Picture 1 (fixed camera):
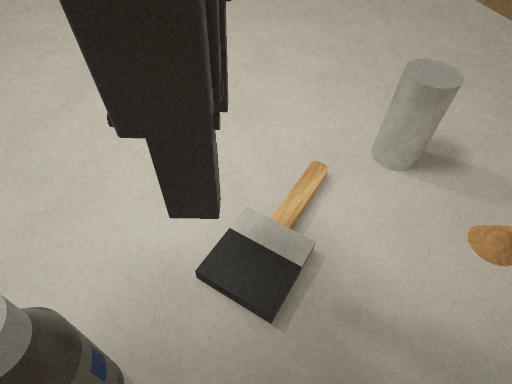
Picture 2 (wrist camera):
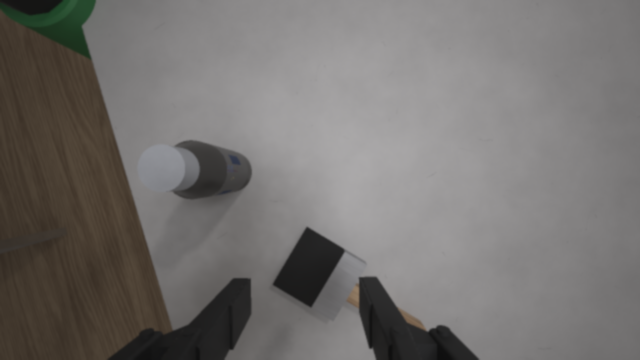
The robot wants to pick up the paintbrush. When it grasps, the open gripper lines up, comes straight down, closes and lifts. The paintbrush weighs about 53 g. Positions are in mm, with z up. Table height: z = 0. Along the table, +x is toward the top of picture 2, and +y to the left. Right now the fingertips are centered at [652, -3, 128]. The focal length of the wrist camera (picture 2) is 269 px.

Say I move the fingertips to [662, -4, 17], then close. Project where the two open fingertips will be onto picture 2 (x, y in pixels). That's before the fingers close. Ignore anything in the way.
[281, 235] and [343, 234]

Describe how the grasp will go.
The fingers miss it, and close on air.
